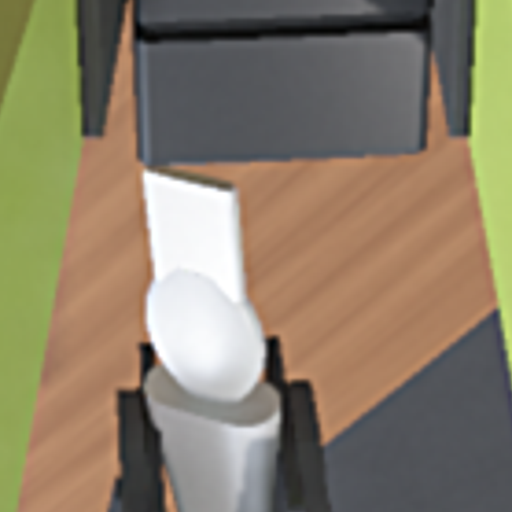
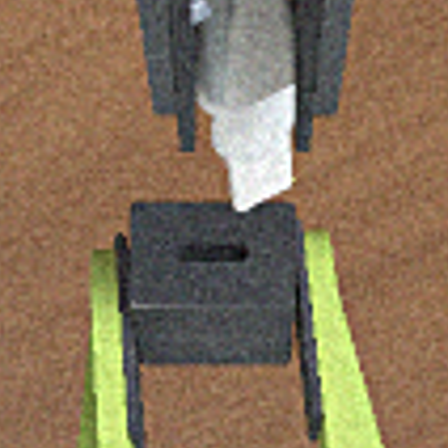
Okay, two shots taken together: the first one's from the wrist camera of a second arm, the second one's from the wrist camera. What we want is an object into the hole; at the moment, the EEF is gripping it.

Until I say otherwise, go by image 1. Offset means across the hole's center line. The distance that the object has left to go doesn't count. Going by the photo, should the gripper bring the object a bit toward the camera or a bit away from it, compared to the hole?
A bit toward the camera, 3 mm.
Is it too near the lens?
No
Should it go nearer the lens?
Yes
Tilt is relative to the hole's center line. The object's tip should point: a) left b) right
b
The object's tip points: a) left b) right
a
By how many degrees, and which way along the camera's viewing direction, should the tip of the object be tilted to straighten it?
5° away from the camera
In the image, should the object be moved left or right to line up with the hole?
Right
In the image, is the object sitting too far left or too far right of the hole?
Left
